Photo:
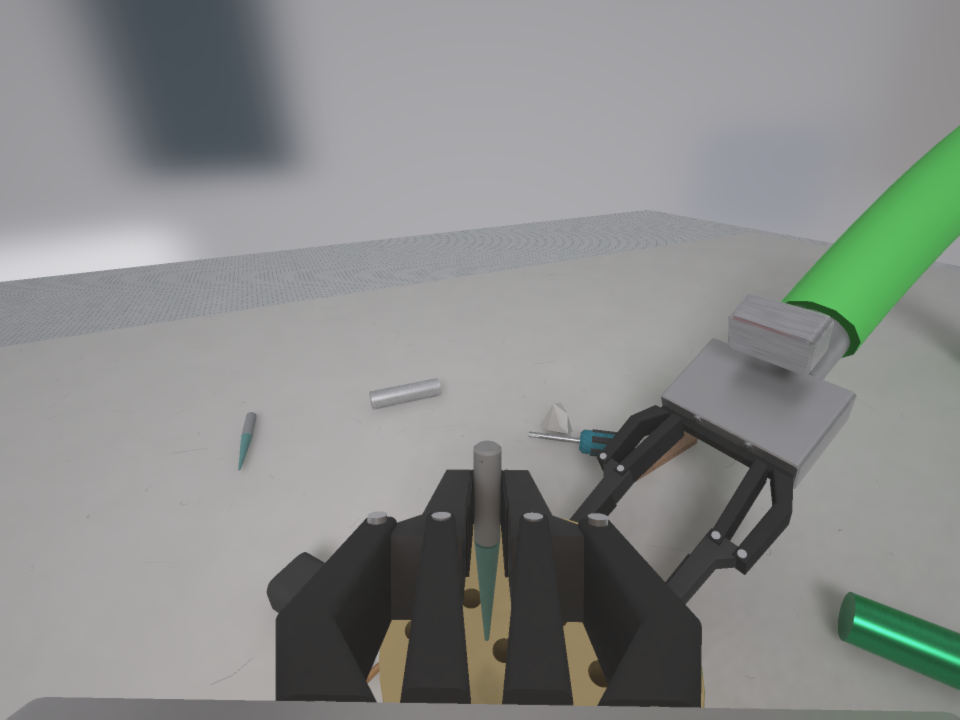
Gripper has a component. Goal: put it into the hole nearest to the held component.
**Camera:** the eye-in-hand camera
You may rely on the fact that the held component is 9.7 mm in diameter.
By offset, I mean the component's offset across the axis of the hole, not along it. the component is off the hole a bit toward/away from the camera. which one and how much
toward, 2 mm
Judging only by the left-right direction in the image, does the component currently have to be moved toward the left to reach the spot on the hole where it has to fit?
No
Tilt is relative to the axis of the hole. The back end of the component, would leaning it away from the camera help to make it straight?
No
